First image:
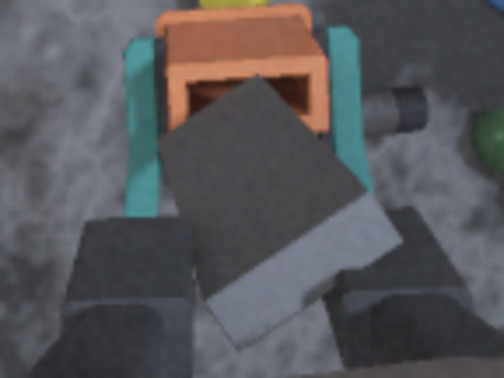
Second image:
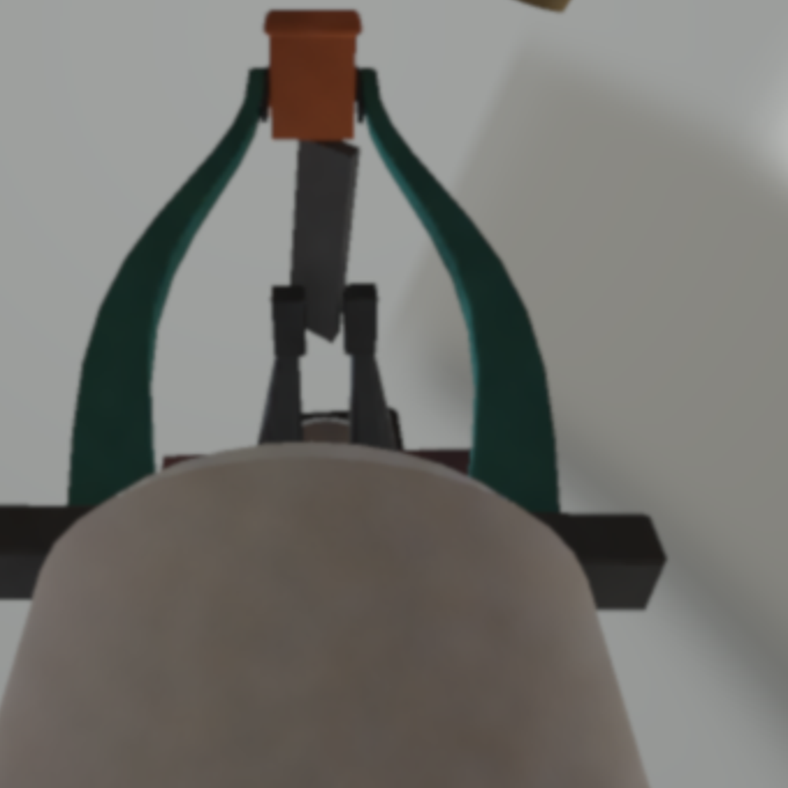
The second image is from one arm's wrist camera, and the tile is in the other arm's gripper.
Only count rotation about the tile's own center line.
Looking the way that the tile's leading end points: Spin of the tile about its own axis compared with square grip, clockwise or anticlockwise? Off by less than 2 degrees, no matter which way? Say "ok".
anticlockwise
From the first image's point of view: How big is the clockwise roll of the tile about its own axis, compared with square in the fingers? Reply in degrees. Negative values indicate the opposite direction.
-31
